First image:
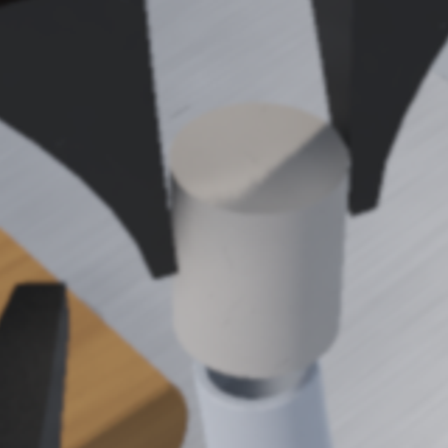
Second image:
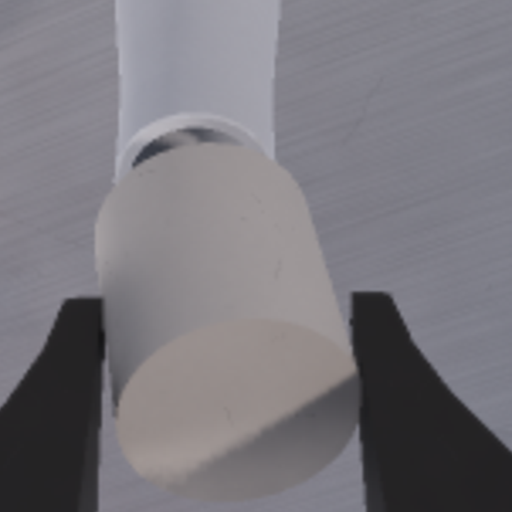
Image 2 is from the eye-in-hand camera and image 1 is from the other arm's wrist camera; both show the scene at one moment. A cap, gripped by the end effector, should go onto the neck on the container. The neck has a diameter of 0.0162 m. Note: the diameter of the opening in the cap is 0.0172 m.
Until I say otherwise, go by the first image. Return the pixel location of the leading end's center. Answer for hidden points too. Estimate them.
(256, 320)

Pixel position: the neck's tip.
(256, 360)

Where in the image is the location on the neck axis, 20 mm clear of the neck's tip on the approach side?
(239, 246)

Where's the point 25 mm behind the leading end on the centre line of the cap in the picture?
(259, 160)

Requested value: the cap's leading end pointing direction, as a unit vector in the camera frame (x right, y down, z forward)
[-0.03, 0.72, 0.69]

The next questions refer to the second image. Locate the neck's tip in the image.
(195, 183)

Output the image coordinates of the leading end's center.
(202, 232)

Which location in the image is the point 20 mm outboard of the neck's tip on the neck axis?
(194, 313)

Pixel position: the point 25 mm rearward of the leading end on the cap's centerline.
(239, 410)

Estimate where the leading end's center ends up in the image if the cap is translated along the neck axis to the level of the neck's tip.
(202, 186)

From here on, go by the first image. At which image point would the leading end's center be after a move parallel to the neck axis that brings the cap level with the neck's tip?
(263, 361)

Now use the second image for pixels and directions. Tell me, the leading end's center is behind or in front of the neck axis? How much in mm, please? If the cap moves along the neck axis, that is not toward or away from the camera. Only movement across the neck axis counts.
behind, 0.4 mm

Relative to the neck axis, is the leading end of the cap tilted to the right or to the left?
left

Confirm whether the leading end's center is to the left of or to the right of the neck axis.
right

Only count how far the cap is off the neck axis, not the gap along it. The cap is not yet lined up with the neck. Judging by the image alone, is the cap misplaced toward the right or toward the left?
Toward the right
